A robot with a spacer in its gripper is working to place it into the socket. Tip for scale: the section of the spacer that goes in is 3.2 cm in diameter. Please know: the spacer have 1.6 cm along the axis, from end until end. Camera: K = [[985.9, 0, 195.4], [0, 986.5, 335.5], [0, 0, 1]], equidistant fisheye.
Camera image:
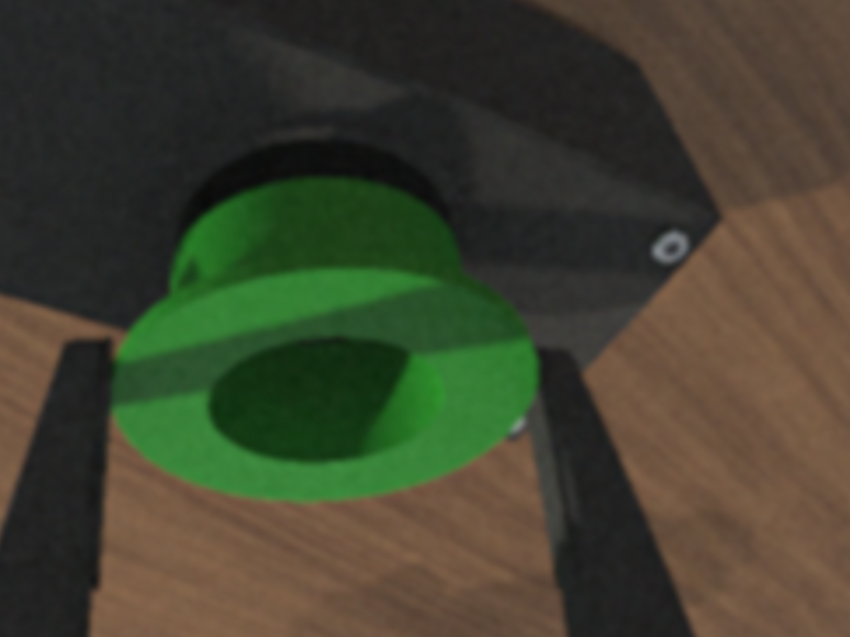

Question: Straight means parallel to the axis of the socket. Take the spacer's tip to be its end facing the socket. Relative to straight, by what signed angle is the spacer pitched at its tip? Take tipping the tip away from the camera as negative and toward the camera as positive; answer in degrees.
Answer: +7°
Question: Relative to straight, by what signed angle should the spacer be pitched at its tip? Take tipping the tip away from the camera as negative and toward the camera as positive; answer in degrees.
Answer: -7°
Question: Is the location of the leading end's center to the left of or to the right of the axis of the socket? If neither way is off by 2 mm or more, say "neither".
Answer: neither
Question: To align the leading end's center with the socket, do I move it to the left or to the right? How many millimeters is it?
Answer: 0.1 mm right
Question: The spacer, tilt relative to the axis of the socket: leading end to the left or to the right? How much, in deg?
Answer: 1° left
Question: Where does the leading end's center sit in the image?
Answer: (316, 280)
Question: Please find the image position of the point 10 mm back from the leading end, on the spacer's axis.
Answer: (322, 355)
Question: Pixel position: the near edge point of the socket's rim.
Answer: (306, 138)
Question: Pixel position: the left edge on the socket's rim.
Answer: (175, 264)
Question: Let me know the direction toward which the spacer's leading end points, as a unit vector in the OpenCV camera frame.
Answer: [0.01, -0.81, 0.59]
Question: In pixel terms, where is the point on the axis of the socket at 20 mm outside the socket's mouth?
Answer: (323, 388)
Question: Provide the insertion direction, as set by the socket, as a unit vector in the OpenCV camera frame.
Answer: [0.04, -0.73, 0.68]
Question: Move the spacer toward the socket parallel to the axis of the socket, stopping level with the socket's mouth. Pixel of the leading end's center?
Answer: (314, 253)
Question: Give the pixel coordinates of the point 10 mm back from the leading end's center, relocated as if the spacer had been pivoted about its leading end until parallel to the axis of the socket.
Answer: (320, 347)
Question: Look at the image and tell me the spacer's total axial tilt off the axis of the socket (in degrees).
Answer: 7
